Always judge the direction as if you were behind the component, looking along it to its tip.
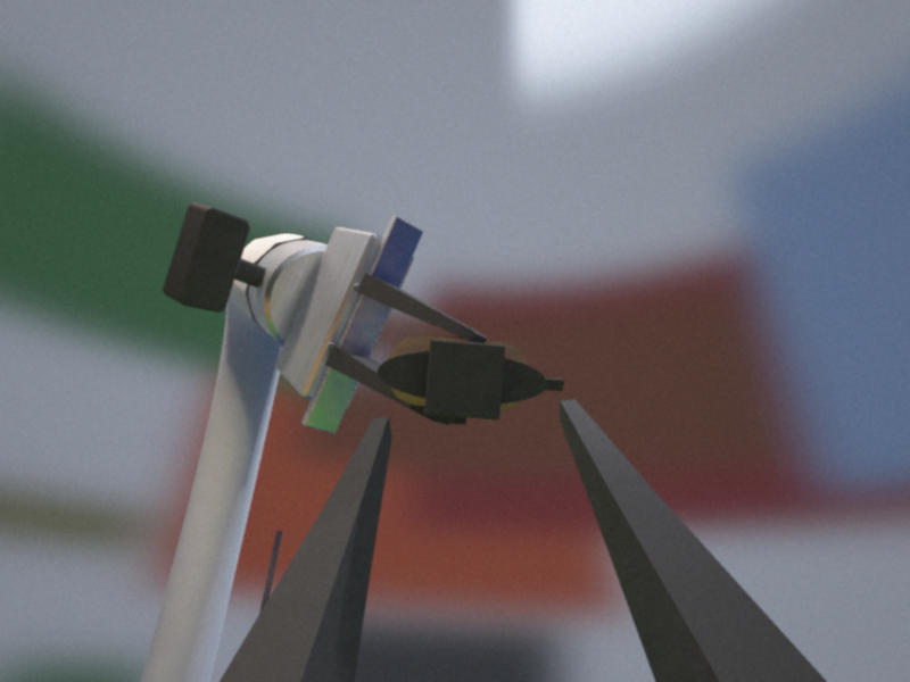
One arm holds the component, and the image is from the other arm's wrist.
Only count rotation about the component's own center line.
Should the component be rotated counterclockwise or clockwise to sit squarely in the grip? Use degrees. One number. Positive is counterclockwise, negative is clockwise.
19
